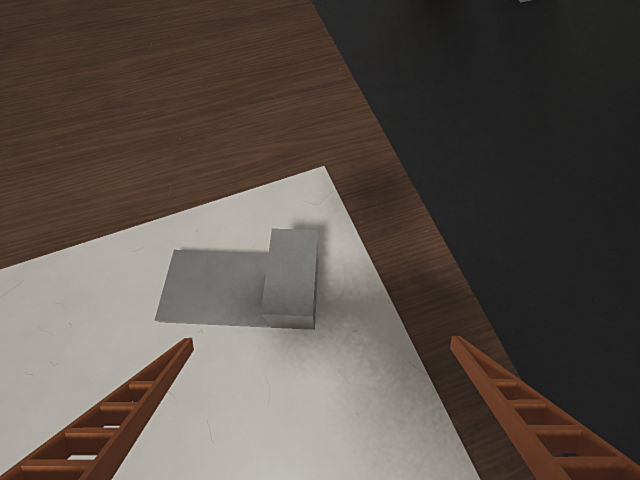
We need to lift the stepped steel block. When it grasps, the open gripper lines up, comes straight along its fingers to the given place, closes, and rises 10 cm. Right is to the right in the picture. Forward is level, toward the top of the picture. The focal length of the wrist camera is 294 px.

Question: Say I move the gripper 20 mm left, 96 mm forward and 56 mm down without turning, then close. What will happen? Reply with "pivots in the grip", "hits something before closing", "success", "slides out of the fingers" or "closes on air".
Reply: closes on air

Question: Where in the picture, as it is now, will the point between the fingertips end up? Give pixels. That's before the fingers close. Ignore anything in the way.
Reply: (294, 209)

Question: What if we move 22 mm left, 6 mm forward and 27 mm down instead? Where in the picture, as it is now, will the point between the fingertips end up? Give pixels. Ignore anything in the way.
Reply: (277, 335)

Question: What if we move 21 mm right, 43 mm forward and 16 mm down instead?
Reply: (362, 256)

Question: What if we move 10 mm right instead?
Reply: (345, 342)

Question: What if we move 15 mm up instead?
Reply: (321, 338)
